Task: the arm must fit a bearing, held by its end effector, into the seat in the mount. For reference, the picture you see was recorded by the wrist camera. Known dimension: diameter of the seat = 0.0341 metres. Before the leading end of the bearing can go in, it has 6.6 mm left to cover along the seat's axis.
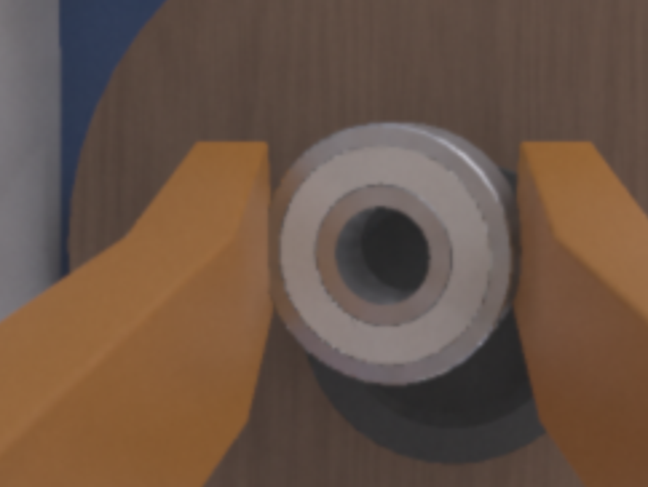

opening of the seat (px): (453, 312)
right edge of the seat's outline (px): (569, 312)
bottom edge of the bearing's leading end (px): (408, 363)
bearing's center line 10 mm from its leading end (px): (384, 255)
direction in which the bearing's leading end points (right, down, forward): [0.28, -0.11, 0.95]
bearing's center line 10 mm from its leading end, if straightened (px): (405, 247)
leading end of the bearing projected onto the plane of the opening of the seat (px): (404, 243)
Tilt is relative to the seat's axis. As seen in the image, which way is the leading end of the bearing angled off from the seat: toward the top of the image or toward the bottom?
top
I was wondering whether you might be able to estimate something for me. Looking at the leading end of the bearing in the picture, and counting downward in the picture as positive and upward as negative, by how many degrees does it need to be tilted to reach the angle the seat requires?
+6°
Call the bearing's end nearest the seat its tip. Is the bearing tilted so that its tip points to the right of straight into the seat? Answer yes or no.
yes
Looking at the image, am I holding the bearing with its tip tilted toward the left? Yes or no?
No
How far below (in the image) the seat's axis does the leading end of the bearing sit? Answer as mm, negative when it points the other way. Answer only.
-10
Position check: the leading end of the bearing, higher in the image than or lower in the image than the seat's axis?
higher
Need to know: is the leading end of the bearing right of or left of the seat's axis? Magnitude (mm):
7 mm left
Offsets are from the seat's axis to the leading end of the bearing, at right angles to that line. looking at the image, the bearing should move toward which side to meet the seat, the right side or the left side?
the right side
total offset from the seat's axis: 12 mm
